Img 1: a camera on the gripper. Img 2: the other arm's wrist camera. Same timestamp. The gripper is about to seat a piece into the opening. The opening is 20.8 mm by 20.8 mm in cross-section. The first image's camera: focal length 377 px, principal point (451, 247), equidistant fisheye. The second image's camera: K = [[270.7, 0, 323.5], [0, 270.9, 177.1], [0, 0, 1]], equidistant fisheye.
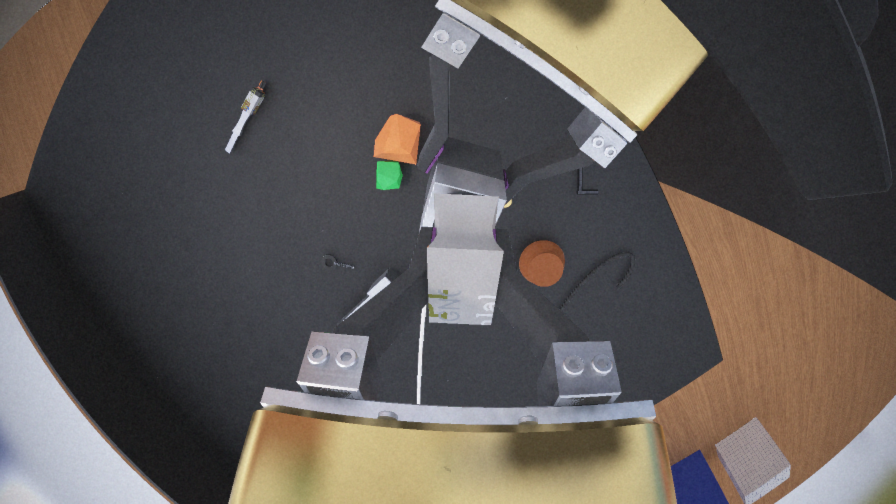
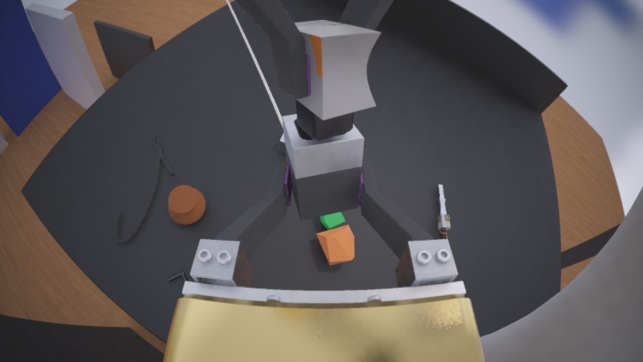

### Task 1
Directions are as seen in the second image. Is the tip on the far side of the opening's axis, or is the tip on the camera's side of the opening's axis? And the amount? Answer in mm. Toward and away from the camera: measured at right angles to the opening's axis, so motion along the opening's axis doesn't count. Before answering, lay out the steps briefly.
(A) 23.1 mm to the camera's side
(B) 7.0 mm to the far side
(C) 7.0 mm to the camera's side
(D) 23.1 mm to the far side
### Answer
The second image: tip at (324, 126), opening at (319, 125)
The first image: tip at (464, 212), opening at (460, 219)
Let g be the gap along the axis, d the offset away from the second image's camera, and s the offset to the right in the second image
s ≈ 2.1 mm
In the second image it looks -0.4 mm out along the axis: 0.87 g + 0.49 d = -0.4
In the first image it looks 1.6 mm across the axis (right is positive): -0.49 d - 0.87 s = 1.6
Solving: g = 3.5 mm, d = -7.0 mm
=> C

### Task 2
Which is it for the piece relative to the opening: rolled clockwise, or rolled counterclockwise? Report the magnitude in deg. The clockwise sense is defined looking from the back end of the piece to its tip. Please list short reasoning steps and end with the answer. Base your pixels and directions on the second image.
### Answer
Across its tip, its midline runs from (305, 132) to (342, 121)
Matched to the opening, that would run from (303, 129) to (344, 123)
So it's rolled about 14° counterclockwise
=> counterclockwise, 14 degrees

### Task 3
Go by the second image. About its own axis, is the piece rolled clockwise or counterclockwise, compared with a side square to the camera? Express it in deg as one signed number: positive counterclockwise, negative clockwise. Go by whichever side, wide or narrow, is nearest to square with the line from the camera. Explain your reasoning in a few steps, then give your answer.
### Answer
Across its tip, its midline runs from (305, 132) to (342, 121)
Square to the camera, that would run from (303, 126) to (346, 126)
So it's rolled about 30° counterclockwise
=> +30

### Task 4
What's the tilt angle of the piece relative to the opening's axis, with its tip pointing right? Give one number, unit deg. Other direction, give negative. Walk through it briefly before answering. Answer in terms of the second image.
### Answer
Tip at (324, 126)
30 mm back along its center line: (323, 59)
If it were straight, that would be at (323, 59)
The difference has a component of 0.0 px left
At about 2.61 px/mm, that's 0.0 / 2.61 = 0.0 mm
Its back end leans asin(0.0 / 30) = 0° that way
=> 0
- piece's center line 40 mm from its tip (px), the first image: (462, 284)
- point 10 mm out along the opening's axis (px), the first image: (460, 234)
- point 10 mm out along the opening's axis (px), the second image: (319, 106)
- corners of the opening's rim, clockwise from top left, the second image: (293, 119), (334, 113), (348, 133), (302, 140)
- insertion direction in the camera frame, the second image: [0.02, 0.76, 0.64]
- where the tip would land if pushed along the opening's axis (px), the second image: (324, 133)
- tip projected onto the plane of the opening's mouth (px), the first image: (464, 207)
